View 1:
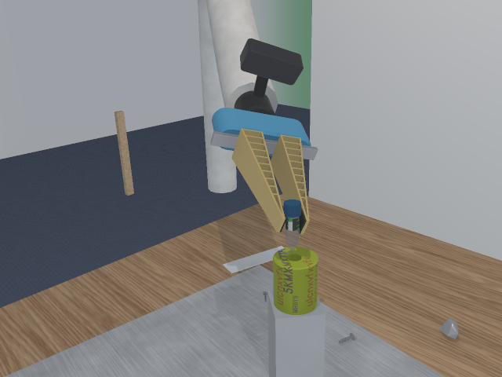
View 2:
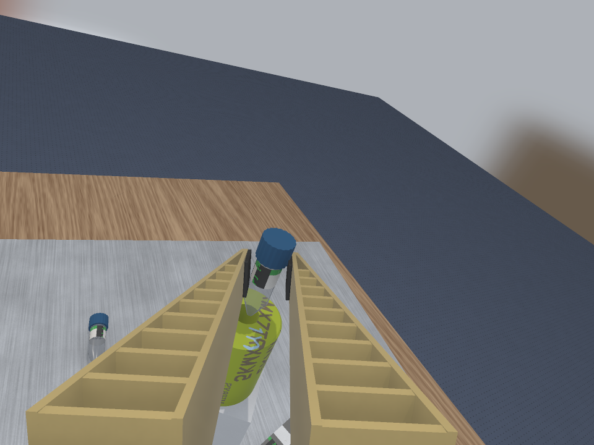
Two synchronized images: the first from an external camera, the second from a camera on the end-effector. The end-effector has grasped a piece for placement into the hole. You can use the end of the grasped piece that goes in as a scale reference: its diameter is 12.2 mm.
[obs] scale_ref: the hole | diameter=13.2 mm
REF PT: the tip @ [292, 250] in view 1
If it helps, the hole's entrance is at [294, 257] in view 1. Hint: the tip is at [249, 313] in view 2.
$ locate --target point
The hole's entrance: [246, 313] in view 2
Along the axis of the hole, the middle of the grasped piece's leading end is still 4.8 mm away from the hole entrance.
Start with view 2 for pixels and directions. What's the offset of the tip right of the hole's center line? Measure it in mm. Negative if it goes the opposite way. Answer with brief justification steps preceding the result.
Tip at [249, 313], hole at [246, 313]
Gap along the axis ≈ 4.8 mm
Pushed straight in, it lands at [247, 320]
Its miss has a component of 2.9 px right
Scale that way ≈ 2.01 px/mm
Offset = 2.9 / 2.01 = 1.4 mm
Final answer: 1.4
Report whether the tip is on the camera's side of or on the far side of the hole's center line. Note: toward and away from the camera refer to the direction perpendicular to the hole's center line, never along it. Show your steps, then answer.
View 2: tip at [249, 313], hole at [246, 313]
View 1: tip at [292, 250], hole at [294, 257]
Let g be the gap along the axis, d the offset away from view 2's camera, and s the offset to the right in view 2
s ≈ 1.4 mm
In view 2 it looks 0.7 mm out along the axis: 0.7 g + 0.71 d = 0.7
In view 1 it looks 5.9 mm out along the axis: 0.87 g - 0.49 d - 0.08 s = 5.9
Solving: g = 4.8 mm, d = -3.7 mm
Final answer: Camera's side
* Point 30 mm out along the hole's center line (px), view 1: [294, 227]
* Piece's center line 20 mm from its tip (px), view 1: [292, 231]
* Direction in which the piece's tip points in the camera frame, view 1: [0.03, 0.93, 0.36]
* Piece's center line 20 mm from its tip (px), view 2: [261, 284]
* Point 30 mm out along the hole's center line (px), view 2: [263, 270]
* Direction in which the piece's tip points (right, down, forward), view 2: [-0.33, 0.79, 0.51]
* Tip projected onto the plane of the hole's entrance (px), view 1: [292, 255]
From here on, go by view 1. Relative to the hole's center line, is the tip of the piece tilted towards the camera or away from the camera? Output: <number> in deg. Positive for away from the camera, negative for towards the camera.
0
